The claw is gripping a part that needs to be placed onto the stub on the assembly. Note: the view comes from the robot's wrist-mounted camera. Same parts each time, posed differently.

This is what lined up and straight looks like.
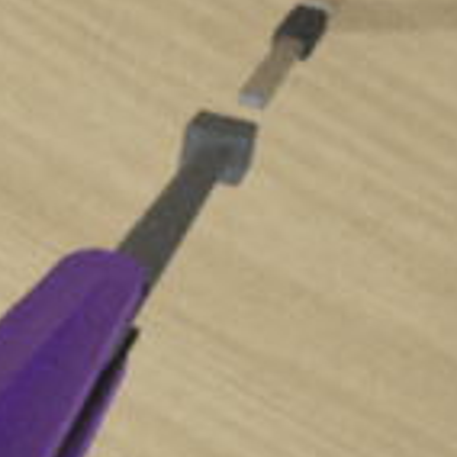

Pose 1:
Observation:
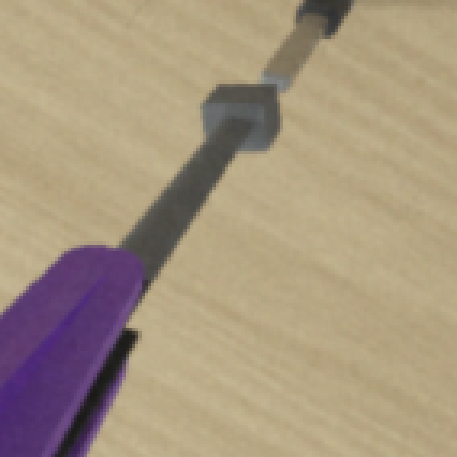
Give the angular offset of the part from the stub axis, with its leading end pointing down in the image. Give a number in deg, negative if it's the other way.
-3.7
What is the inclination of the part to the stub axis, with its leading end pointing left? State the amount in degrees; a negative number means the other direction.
-3.1
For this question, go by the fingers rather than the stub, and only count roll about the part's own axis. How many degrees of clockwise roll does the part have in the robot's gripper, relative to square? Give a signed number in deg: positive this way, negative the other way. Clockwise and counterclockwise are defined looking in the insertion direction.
-16.1
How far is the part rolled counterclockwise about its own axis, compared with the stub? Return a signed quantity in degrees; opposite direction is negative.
16.2
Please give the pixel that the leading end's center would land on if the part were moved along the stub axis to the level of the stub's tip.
(266, 82)
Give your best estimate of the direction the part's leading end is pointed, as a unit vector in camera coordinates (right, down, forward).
[0.17, -0.32, 0.93]
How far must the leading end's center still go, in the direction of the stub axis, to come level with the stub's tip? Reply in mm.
15.4 mm
